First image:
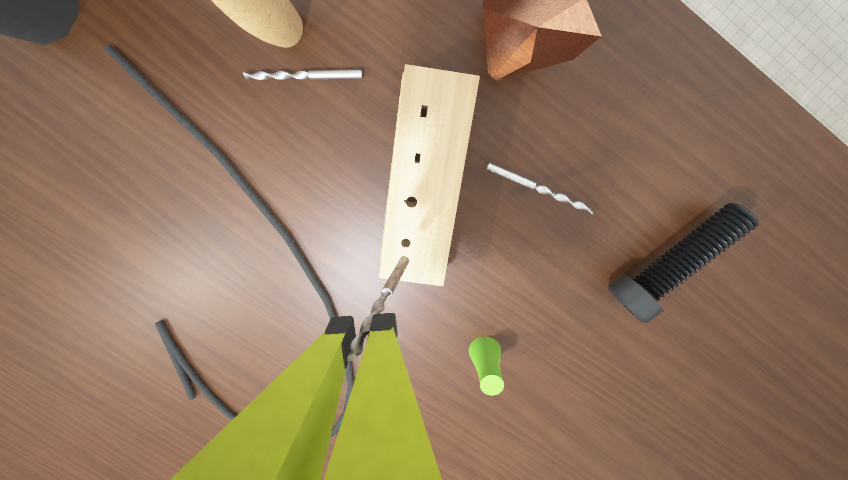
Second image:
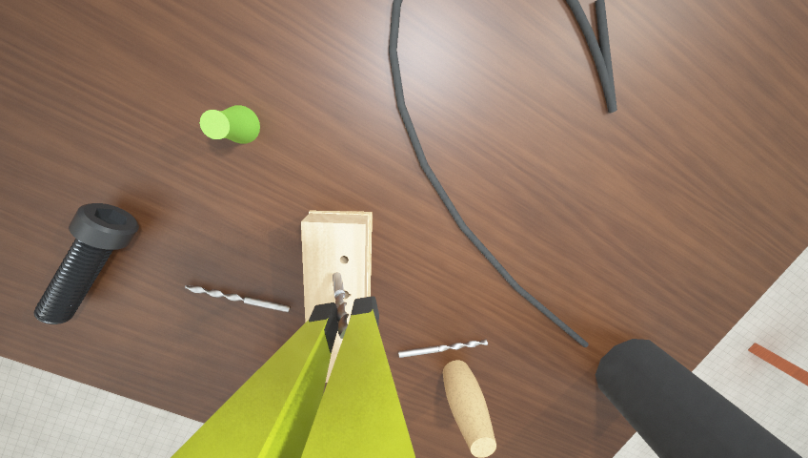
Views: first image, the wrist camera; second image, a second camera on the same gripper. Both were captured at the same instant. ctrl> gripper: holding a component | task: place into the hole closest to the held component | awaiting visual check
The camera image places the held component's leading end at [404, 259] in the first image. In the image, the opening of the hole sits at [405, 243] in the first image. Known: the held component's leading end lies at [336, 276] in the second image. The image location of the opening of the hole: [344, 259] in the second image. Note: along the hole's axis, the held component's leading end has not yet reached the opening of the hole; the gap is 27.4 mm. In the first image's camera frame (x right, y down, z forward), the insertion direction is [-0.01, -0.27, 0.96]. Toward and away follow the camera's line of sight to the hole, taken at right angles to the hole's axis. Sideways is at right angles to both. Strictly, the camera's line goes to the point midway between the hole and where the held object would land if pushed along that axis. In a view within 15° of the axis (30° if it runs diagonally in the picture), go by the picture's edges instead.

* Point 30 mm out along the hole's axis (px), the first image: [404, 259]
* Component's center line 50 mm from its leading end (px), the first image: [374, 315]
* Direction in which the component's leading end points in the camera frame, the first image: [0.22, -0.39, 0.89]
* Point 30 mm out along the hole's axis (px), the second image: [336, 280]
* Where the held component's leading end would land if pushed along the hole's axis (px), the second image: [343, 258]
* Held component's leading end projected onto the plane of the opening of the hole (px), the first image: [406, 245]

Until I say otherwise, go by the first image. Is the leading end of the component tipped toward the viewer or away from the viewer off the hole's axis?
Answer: Toward

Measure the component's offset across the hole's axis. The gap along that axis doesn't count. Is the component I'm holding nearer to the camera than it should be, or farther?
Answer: It's farther than it should be.

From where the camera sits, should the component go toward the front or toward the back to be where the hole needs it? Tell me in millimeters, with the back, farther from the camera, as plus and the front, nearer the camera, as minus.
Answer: -1 mm

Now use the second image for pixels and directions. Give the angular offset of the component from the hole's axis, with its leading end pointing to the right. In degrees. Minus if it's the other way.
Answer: -8

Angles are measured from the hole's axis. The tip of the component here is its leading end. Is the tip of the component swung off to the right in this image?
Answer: No.
